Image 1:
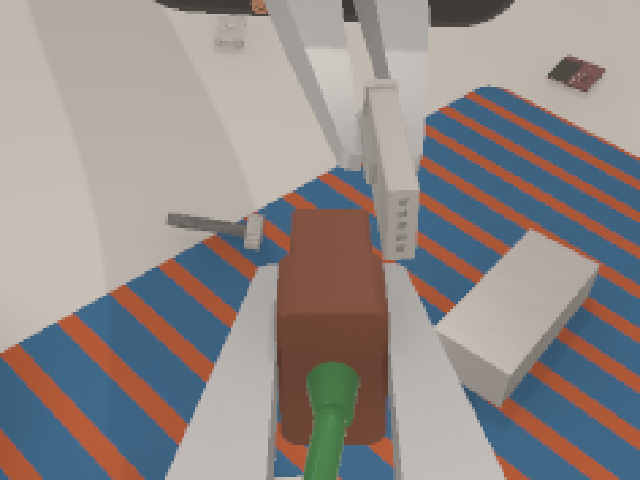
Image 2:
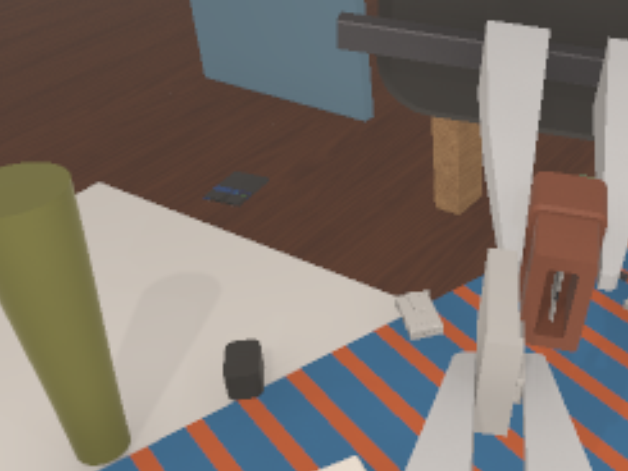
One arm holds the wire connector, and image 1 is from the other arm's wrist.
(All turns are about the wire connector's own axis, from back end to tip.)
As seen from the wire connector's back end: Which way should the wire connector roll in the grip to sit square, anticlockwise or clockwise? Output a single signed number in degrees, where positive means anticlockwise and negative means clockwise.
+8
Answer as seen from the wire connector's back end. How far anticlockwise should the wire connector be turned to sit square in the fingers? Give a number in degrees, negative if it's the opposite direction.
+8
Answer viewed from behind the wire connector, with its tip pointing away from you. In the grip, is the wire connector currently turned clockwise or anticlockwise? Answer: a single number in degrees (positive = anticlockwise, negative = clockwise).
-8
